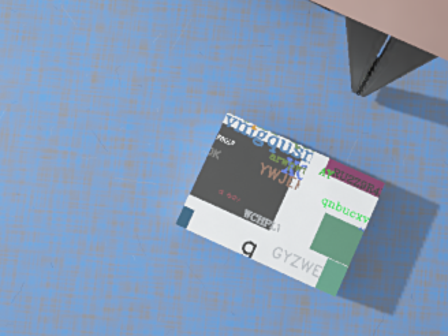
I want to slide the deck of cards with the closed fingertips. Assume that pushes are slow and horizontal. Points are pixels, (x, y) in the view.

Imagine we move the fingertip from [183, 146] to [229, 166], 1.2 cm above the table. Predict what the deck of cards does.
It slides along with almost no turn.
